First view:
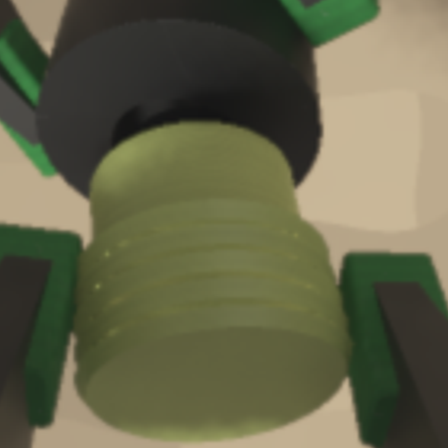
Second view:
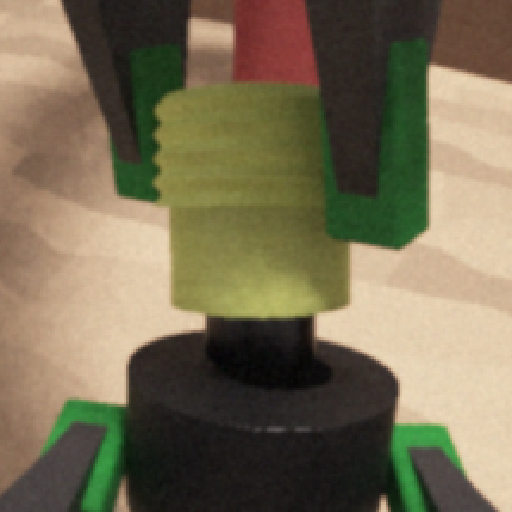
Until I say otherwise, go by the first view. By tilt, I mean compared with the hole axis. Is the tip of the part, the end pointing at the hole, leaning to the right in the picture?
No
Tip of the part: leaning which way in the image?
Left
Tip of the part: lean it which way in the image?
Right
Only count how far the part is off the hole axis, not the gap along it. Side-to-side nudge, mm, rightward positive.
-1.7 mm
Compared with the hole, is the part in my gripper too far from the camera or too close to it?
It's too close to the camera.
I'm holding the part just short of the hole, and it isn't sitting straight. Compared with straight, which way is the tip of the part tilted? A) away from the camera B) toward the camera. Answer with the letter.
B
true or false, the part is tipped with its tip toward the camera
true
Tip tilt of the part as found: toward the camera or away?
As found, the tip is tilted 2° toward the camera.
